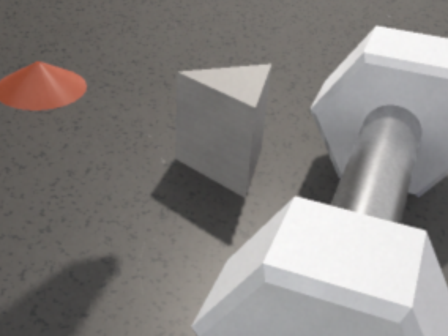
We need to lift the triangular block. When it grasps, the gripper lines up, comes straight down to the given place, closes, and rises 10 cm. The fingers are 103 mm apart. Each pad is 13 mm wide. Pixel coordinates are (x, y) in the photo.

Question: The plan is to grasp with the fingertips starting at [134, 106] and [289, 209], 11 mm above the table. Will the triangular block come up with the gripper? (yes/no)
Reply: yes
